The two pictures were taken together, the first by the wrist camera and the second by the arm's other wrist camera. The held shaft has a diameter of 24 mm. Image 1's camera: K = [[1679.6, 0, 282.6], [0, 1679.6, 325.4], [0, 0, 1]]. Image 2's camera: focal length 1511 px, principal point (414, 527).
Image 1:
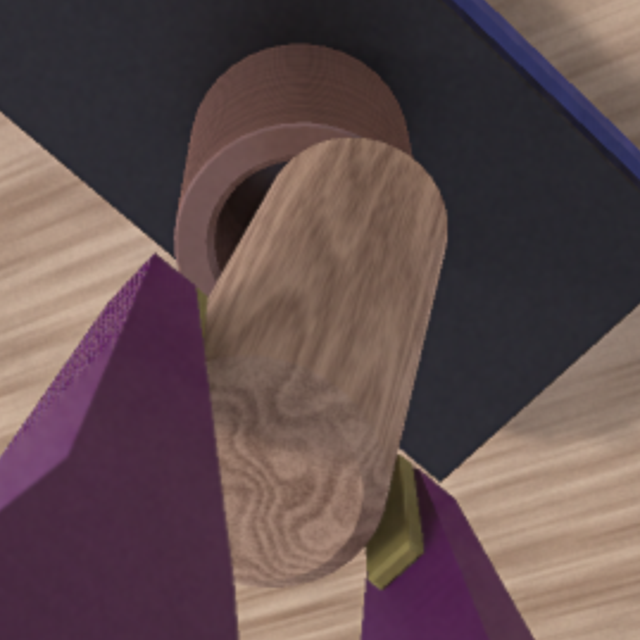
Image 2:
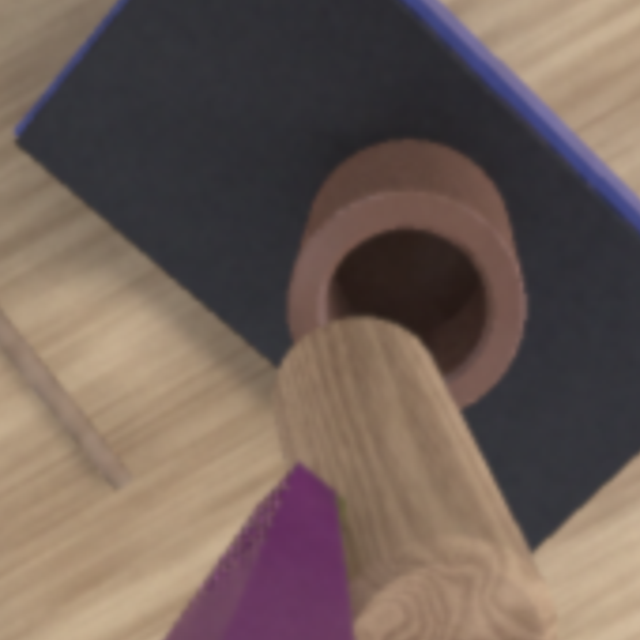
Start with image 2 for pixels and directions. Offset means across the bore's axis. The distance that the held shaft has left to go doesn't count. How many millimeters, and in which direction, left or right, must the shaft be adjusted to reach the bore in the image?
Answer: 6 mm, right
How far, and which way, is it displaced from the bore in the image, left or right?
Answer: 6 mm left
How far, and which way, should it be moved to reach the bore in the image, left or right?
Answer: 6 mm right
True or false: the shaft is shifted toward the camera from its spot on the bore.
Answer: False
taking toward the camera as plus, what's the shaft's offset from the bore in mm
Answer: -9 mm
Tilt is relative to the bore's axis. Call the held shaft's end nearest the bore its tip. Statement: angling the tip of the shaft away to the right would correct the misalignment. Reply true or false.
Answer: true
